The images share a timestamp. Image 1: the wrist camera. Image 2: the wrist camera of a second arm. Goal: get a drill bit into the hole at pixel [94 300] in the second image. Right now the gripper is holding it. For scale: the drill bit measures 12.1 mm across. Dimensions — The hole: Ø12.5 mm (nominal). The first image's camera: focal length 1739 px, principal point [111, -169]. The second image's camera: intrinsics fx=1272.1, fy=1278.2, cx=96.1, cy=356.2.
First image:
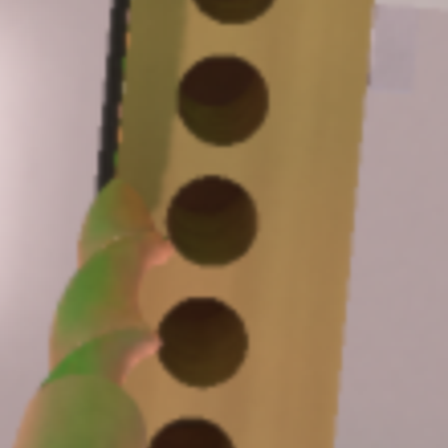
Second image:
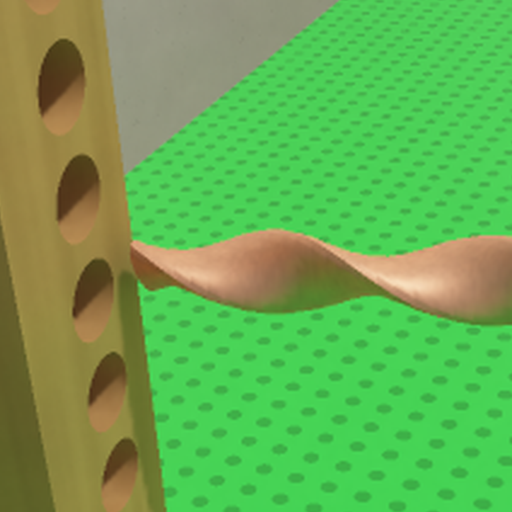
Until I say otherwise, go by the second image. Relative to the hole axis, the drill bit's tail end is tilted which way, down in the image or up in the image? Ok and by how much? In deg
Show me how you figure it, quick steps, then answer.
Leading end at [144, 266]
50 mm back along its center line: [485, 280]
If it were straight, that would be at [480, 315]
The difference has a component of 35.2 px up in the image
At about 7.57 px/mm, that's 35.2 / 7.57 = 4.6 mm
Its tail end leans asin(4.6 / 50) = 5° that way, so its leading end points down in the image
Answer: Up, 5°
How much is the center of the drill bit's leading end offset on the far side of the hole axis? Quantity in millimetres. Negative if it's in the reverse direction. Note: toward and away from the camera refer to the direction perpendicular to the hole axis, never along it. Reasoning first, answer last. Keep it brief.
The second image: leading end at [144, 266], hole at [94, 300]
The first image: leading end at [131, 220], hole at [212, 221]
Let g be the gap along the axis, d the offset away from the second image's camera, and s the offset downward in the second image
s ≈ -6.1 mm
In the second image it looks 6.7 mm out along the axis: 0.89 g + 0.46 d + 0.01 s = 6.7
In the first image it looks -1.8 mm out along the axis: 0.25 g - 0.72 d - 0.65 s = -1.8
Solving: g = 2.9 mm, d = 9.0 mm
Answer: 9.0
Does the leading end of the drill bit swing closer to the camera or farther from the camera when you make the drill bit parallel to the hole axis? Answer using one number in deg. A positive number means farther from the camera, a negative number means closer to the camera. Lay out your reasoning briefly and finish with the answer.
Leading end at [144, 266]
50 mm back along its center line: [485, 280]
If it were straight, that would be at [480, 315]
The difference has a component of 0.7 px farther from the camera
At about 1.46 px/mm, that's 0.7 / 1.46 = 0.5 mm
Its tail end leans asin(0.5 / 50) = 1° that way, so its leading end points closer to the camera
Answer: 1
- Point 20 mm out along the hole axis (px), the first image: [219, 262]
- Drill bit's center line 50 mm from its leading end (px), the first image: [97, 371]
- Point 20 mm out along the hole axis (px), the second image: [220, 320]
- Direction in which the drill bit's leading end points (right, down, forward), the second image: [-0.89, -0.07, 0.45]
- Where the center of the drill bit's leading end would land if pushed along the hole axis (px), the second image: [127, 263]
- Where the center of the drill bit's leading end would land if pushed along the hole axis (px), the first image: [131, 215]
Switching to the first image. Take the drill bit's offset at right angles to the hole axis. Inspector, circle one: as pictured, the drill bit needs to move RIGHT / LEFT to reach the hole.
Right
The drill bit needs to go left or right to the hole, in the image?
Right
